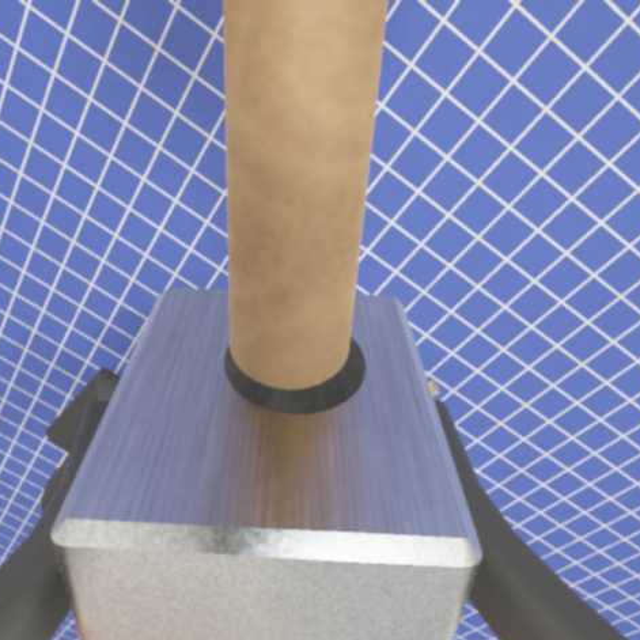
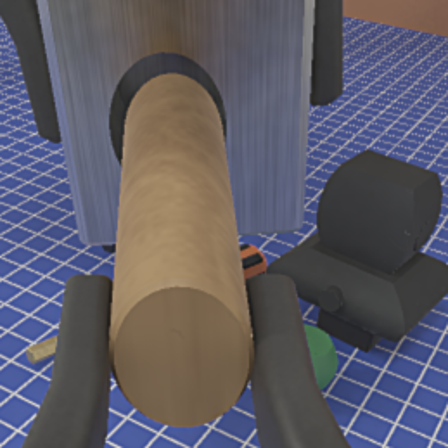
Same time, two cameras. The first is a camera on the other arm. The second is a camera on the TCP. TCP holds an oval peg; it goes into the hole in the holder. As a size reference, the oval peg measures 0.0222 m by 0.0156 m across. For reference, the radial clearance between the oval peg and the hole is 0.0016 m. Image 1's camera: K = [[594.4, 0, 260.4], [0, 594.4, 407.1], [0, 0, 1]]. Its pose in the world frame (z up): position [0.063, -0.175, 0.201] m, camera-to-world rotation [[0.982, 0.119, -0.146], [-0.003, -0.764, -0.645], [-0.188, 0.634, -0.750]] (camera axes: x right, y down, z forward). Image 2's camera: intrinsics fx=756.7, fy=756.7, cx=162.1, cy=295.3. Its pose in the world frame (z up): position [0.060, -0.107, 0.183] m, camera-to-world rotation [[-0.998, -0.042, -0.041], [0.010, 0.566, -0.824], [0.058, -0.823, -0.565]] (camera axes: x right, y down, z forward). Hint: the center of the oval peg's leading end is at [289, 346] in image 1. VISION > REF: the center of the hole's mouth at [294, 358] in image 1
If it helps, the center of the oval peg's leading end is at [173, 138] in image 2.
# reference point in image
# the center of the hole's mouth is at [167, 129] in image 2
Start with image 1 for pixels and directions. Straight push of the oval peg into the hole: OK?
Yes. It's lined up and straight, so slide it straight in.

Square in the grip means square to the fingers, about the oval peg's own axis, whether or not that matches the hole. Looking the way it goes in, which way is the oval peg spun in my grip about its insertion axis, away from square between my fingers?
Counterclockwise
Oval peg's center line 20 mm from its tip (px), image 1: [296, 192]
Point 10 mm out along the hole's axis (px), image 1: [298, 288]
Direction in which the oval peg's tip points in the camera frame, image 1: [-0.01, 0.81, 0.58]
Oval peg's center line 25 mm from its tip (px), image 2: [176, 227]
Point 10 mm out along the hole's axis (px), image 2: [168, 160]
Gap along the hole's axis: 1.3 mm
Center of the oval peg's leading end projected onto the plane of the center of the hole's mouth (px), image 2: [173, 134]
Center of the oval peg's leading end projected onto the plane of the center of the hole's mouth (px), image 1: [288, 354]
